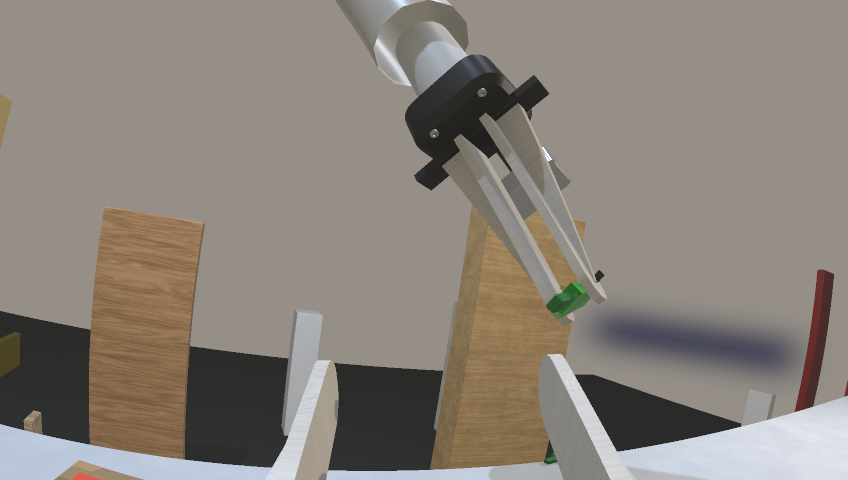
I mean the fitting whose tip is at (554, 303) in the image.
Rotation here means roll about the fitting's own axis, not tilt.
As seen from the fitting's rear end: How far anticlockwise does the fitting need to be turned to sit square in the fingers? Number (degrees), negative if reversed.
+14
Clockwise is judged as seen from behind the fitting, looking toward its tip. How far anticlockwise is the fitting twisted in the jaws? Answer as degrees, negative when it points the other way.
-14
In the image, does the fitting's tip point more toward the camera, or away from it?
Toward
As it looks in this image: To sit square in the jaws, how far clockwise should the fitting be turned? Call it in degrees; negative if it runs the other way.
+14
